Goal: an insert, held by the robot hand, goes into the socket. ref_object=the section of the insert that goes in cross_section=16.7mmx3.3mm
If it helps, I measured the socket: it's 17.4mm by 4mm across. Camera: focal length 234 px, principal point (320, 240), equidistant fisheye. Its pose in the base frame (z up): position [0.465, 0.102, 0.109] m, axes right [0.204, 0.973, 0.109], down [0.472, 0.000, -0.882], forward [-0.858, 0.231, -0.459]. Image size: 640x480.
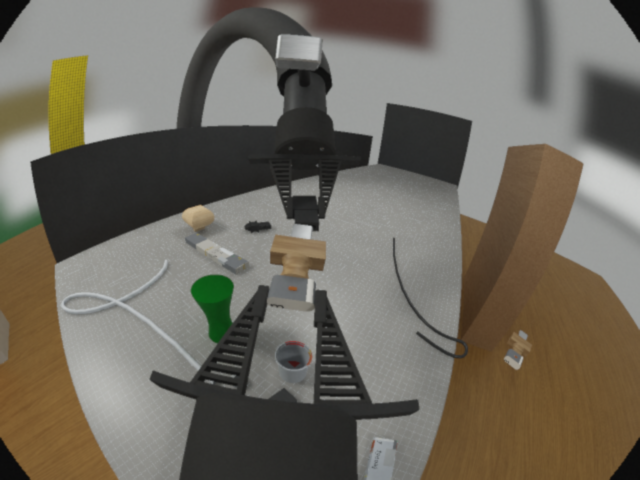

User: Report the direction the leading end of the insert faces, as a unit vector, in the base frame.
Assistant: [-0.96, 0.22, 0.18]
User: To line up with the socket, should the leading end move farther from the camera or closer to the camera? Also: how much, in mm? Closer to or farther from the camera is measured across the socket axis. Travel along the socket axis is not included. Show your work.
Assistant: Leading end at (302, 226), socket at (307, 227)
Gap along the axis ≈ 21.9 mm
Pushed straight in, it lands at (301, 213)
Its miss has a component of 13.6 px closer to the camera
Scale that way ≈ 0.92 px/mm
Offset = 13.6 / 0.92 = 14.8 mm
Answer: farther, 14.8 mm
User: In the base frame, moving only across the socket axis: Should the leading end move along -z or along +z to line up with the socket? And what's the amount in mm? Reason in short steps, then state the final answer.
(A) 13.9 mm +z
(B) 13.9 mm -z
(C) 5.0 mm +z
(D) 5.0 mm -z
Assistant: Move right ≈ 3.8 mm, along [0.11, 0.98, 0.16]
Move farther from the camera ≈ 14.8 mm, along [-0.12, 0.17, -0.98]
z: 3.8 × 0.16 + 14.8 × -0.98 = -13.9 mm
Answer: B
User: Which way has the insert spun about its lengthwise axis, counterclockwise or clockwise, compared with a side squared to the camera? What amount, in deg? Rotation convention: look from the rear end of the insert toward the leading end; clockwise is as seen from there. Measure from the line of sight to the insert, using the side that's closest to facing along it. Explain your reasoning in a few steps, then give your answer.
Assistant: Across its leading end, its midline runs from (293, 225) to (312, 227)
Square to the camera, that would run from (293, 225) to (311, 228)
So it's rolled about 2° counterclockwise
Answer: counterclockwise, 2°
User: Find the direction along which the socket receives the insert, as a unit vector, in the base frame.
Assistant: [-0.99, 0.09, 0.13]
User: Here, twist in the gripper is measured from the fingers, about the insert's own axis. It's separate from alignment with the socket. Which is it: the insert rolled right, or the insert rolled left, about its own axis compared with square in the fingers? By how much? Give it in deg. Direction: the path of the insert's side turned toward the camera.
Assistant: right, 5°
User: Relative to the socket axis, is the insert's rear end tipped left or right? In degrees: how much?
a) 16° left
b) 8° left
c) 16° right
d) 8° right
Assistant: b
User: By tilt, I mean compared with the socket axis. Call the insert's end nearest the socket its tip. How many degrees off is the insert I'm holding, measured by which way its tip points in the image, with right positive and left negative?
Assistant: 8°
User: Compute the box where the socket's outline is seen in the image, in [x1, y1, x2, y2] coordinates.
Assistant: [297, 225, 316, 228]
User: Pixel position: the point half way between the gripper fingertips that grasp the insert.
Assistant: (292, 291)
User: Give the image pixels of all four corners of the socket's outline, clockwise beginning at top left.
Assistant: (297, 225), (316, 225), (315, 228), (297, 228)
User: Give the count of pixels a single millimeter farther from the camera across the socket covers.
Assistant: 0.9
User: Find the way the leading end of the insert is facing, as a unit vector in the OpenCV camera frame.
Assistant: [0.03, -0.61, 0.79]
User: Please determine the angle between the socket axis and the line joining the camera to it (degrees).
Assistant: 33°
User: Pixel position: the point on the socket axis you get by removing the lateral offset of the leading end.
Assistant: (308, 240)
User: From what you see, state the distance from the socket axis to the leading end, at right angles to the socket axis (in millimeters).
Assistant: 15.3 mm
